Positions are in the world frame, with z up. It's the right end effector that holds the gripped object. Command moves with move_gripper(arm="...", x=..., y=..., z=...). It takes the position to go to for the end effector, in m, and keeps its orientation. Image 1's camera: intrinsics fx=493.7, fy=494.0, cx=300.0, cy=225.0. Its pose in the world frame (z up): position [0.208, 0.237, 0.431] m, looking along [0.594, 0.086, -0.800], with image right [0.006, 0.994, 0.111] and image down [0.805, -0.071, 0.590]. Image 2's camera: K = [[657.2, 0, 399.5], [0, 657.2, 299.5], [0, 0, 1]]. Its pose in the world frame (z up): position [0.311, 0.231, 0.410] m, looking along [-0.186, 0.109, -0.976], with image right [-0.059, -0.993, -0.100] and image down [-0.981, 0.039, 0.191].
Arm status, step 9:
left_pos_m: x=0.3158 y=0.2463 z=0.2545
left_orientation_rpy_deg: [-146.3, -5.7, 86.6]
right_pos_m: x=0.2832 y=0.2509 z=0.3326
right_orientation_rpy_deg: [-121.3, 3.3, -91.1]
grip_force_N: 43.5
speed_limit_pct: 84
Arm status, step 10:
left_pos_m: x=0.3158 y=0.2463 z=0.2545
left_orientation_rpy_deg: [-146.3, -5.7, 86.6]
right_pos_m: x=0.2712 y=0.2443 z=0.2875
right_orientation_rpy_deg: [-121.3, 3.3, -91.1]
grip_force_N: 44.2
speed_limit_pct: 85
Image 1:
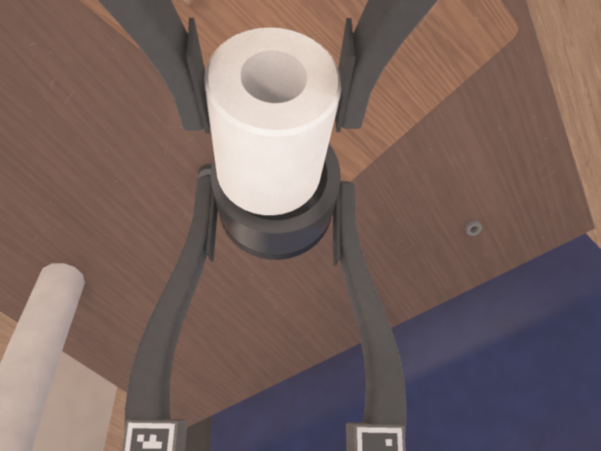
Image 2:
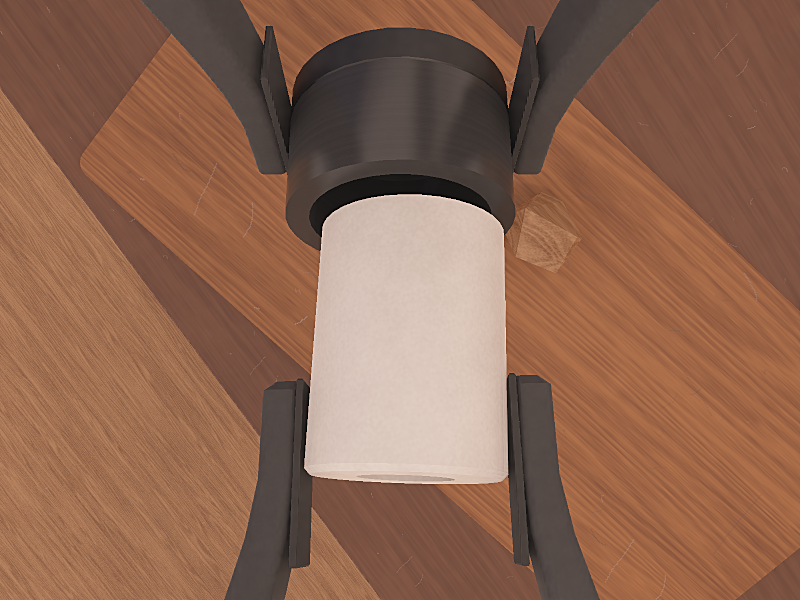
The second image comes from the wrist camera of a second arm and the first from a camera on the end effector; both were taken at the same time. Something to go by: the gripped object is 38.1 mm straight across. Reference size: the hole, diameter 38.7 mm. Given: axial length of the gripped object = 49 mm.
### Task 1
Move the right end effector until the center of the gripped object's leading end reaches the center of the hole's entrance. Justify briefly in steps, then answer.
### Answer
Now at x=0.2712 y=0.2443 z=0.2875
Move by x=0.0032 y=0.0026 z=-0.0018
x: 0.2712 + 0.0032 = 0.2744
y: 0.2443 + 0.0026 = 0.2469
z: 0.2875 - 0.0018 = 0.2857
=> move_gripper(arm="right", x=0.2744, y=0.2469, z=0.2857)
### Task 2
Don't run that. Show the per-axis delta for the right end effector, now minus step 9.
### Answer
x=-0.0120 y=-0.0066 z=-0.0451
